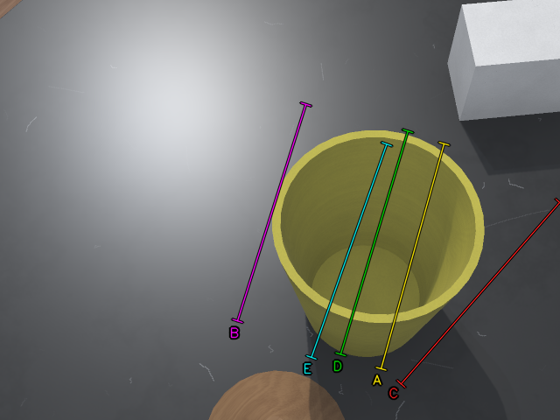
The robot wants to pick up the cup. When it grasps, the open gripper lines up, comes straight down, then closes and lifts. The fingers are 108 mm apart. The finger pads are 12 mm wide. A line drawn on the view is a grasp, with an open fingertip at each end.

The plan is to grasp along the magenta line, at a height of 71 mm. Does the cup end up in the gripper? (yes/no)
no
